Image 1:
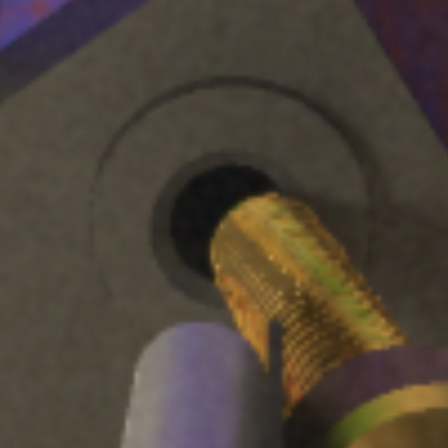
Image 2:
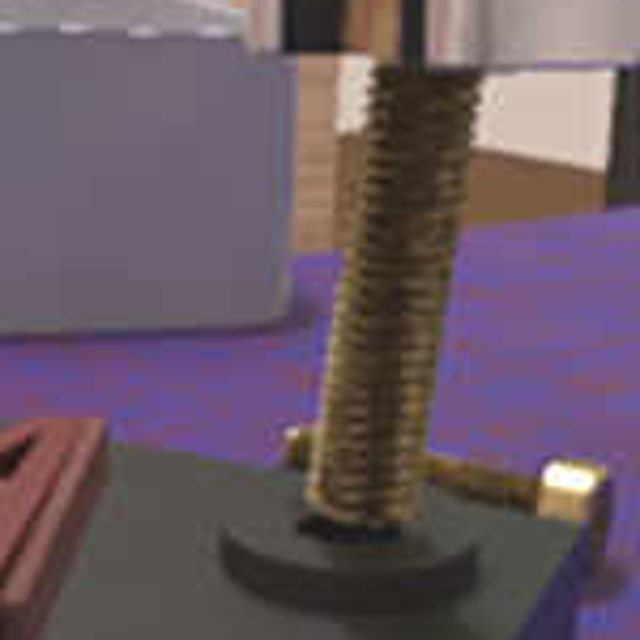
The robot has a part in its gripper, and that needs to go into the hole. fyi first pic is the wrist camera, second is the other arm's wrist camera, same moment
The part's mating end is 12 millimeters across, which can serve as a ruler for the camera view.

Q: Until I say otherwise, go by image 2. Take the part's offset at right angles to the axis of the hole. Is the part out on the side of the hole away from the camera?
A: No
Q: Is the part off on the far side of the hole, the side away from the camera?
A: No
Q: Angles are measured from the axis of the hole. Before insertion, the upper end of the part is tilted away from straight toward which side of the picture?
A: Right
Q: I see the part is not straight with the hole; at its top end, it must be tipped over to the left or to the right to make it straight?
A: It must be tipped to the left.
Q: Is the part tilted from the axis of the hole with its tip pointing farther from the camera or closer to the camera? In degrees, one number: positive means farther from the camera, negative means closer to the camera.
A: 6
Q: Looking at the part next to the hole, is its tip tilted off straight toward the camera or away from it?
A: Its tip is tilted off away from the camera.
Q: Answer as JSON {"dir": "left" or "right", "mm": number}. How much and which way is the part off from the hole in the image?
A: {"dir": "right", "mm": 1.1}
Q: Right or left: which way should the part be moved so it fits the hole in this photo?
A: left
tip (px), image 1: (268, 250)
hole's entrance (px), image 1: (232, 231)
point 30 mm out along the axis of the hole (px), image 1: (245, 343)
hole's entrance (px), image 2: (351, 515)
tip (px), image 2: (362, 503)
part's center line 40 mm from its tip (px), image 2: (416, 144)
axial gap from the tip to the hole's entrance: 2.8 mm
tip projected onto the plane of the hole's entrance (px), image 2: (360, 527)
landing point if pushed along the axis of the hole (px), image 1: (266, 242)
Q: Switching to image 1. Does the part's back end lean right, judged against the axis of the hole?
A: yes
